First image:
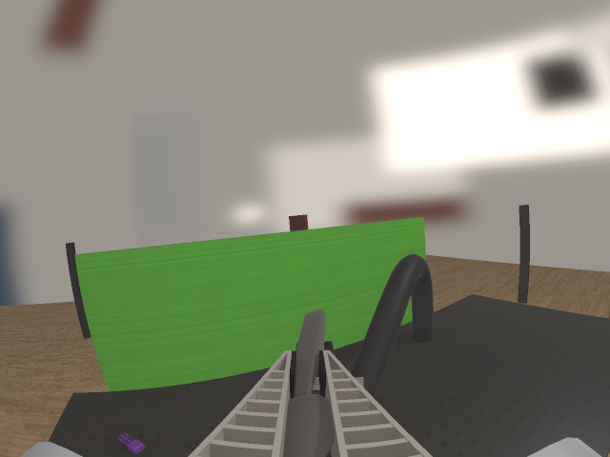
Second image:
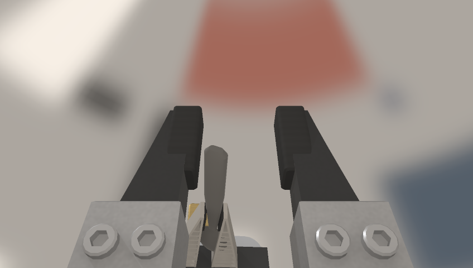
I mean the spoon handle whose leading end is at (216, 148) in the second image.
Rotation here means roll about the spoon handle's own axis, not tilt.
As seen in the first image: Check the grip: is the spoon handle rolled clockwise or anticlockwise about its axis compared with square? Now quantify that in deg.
22 deg anticlockwise
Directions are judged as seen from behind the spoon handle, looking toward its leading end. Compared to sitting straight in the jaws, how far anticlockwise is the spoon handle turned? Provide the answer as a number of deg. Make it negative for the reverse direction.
22
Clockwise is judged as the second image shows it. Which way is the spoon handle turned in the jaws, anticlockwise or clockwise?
Clockwise
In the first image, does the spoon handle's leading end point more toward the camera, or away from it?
Away
